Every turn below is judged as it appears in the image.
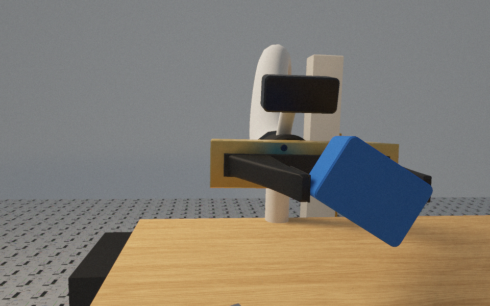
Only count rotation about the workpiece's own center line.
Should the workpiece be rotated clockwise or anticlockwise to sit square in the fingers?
Anticlockwise
